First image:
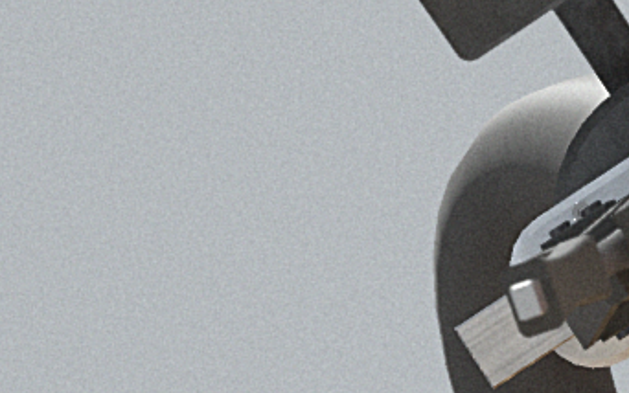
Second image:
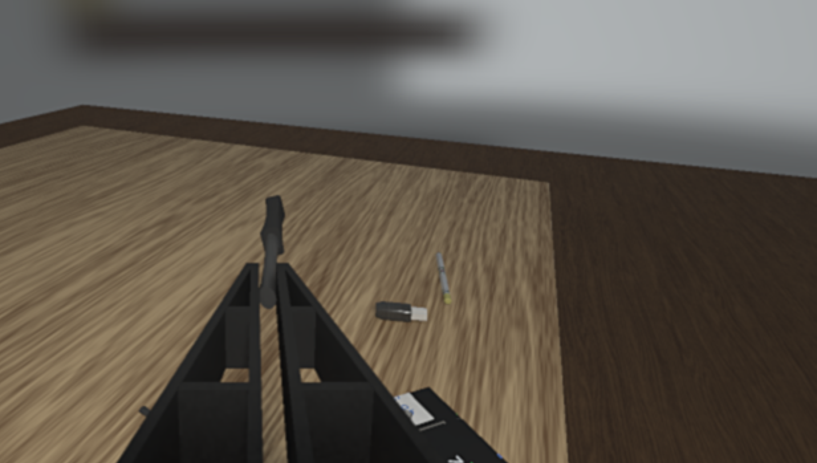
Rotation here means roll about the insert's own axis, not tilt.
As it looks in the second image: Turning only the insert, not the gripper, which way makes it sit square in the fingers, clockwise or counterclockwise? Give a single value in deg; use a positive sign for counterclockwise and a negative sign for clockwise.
-14
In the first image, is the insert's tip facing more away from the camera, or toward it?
toward
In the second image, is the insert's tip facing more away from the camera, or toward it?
away
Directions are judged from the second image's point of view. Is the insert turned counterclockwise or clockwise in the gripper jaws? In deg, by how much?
counterclockwise, 14 degrees
